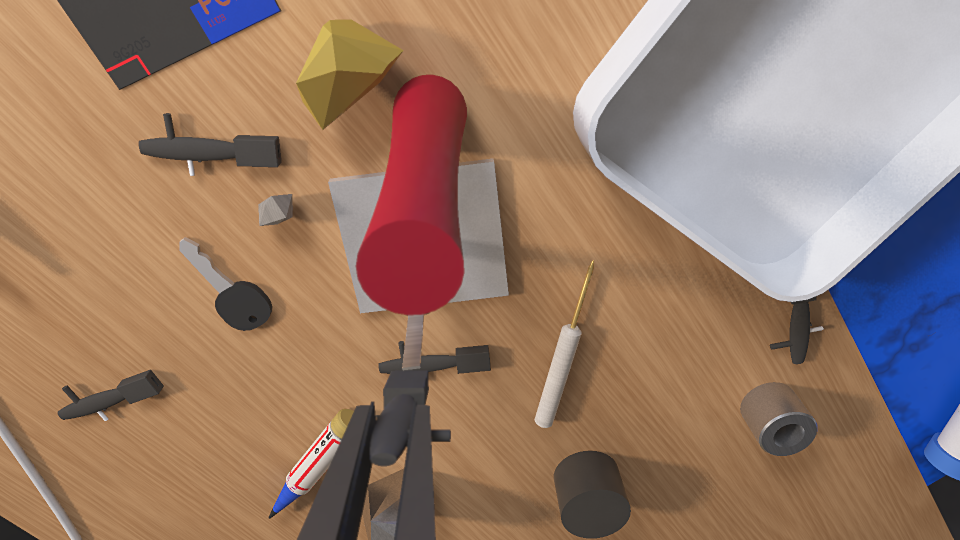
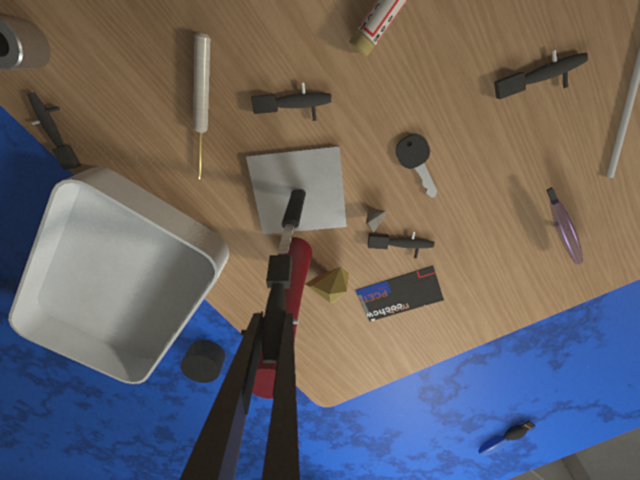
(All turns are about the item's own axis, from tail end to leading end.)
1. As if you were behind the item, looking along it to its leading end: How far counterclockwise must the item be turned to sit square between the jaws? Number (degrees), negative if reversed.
0
